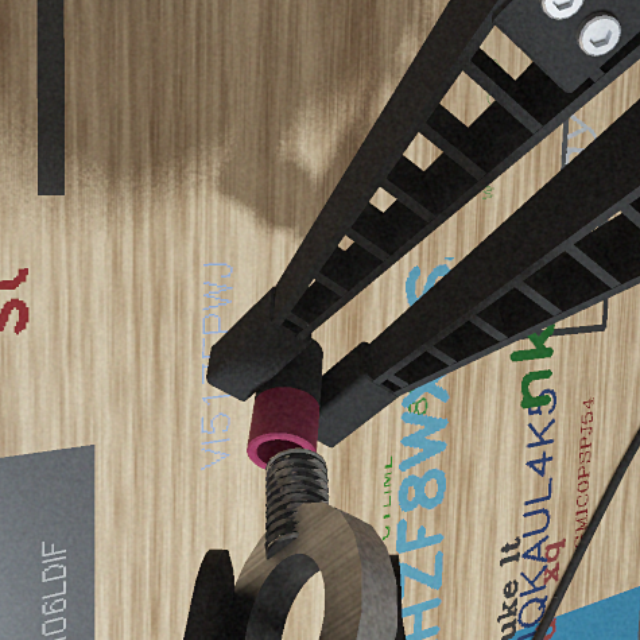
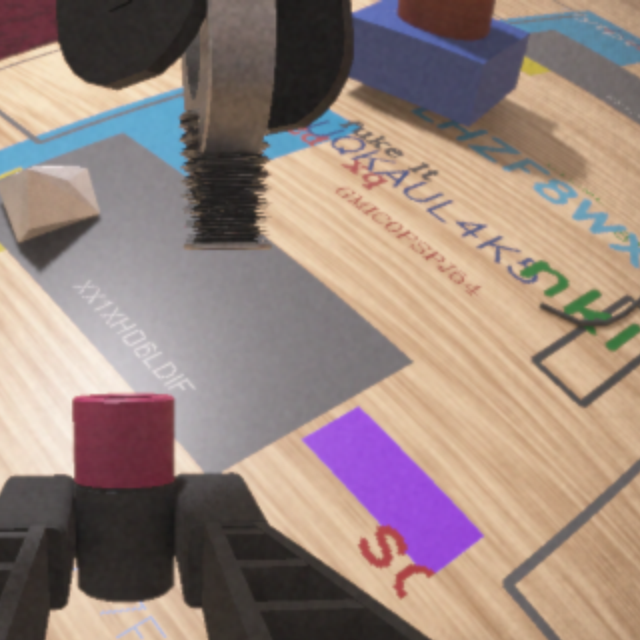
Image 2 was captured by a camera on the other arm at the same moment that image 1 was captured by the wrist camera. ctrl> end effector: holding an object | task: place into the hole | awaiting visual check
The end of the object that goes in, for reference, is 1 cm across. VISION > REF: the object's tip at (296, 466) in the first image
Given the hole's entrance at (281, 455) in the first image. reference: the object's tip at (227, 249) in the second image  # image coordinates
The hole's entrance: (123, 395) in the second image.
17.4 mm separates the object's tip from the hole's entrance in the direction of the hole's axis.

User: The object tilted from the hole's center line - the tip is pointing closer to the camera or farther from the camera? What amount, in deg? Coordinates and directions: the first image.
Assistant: Farther, 6°

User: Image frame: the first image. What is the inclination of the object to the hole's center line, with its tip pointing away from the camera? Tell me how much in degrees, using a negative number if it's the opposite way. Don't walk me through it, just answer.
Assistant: +6

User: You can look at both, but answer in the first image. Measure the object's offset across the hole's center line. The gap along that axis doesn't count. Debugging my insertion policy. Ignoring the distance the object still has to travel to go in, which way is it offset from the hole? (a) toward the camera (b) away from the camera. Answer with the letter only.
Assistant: a

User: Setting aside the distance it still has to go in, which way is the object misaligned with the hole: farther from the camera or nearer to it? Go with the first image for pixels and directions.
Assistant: Nearer

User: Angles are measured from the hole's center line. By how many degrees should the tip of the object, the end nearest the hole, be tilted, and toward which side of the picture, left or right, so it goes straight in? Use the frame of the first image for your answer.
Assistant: 6° to the right

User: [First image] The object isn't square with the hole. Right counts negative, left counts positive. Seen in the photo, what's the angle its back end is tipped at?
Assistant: -6°
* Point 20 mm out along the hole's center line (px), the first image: (270, 552)
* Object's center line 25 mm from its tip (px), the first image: (301, 626)
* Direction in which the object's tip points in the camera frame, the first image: [-0.06, -0.58, 0.82]
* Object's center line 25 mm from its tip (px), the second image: (219, 29)
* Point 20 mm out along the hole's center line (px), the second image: (121, 251)
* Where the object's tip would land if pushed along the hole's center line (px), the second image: (228, 407)
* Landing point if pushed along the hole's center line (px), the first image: (304, 380)

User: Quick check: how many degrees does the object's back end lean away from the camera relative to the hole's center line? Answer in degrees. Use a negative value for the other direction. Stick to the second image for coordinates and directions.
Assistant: -8

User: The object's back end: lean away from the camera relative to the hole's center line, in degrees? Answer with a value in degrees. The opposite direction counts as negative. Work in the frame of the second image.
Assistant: -8
